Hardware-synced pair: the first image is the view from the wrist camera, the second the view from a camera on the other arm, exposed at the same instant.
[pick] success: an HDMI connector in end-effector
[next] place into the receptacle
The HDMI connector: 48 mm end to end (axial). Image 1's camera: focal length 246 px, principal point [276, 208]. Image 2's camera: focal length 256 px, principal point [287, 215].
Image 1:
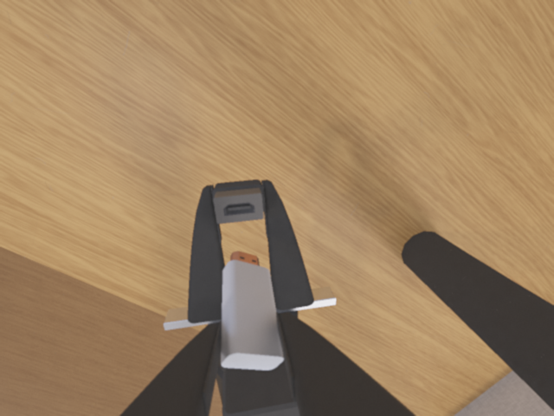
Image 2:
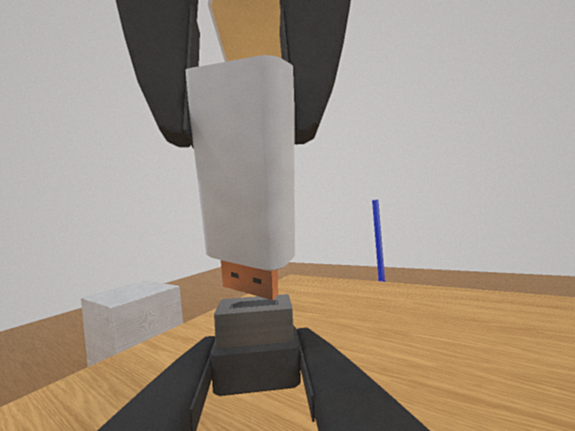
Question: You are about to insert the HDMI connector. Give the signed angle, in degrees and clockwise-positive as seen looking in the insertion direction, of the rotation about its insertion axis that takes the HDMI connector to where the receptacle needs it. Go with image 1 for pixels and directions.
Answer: -31°

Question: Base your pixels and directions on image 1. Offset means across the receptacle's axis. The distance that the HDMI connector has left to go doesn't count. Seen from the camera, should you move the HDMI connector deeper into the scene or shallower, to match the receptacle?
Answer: Shallower

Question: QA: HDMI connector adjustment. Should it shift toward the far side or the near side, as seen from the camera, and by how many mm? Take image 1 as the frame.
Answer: Near side, 20.6 mm

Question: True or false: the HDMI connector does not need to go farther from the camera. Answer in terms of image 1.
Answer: True

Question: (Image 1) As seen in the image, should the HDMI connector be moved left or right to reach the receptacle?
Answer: Left

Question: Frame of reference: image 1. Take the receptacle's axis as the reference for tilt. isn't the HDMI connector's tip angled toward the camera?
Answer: yes

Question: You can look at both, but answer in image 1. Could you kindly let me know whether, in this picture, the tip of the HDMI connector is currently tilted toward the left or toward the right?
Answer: The tip is tilted toward the left.

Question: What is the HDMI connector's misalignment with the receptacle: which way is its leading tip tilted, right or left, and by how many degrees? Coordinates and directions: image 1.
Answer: Left, 2 degrees
